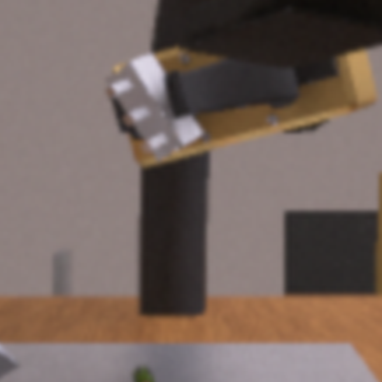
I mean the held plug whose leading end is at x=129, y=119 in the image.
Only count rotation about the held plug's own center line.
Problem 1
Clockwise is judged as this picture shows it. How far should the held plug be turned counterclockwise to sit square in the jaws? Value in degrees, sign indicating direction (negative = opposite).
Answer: -16.6
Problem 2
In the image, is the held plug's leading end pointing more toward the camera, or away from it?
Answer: Toward
